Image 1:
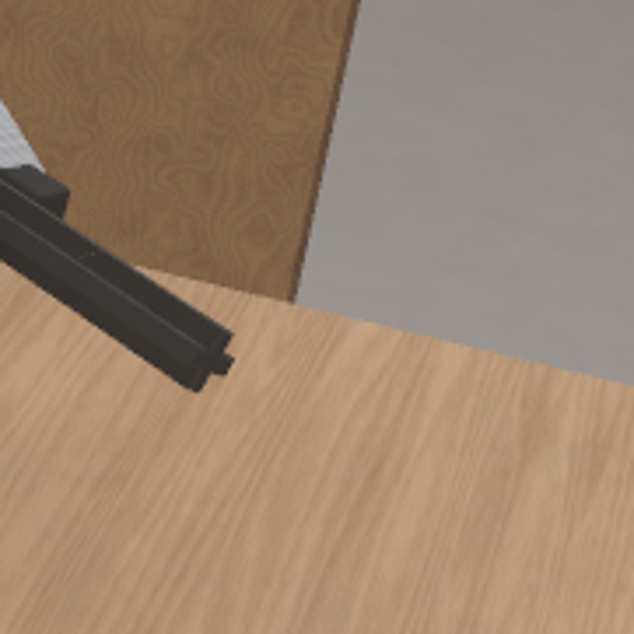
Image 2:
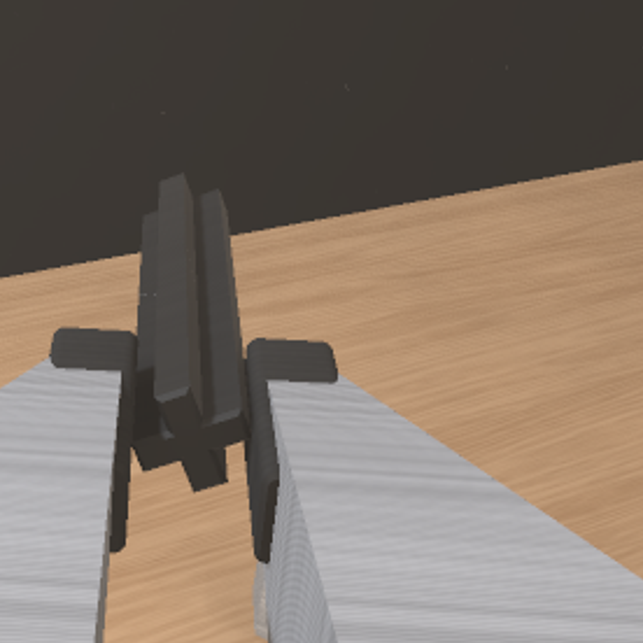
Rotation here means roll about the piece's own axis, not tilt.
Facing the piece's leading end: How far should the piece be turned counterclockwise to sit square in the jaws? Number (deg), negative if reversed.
23.6
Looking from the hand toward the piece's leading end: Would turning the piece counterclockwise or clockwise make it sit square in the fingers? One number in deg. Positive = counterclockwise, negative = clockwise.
-23.6
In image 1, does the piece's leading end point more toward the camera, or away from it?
Toward
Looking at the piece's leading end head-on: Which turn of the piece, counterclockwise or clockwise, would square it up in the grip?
Counterclockwise
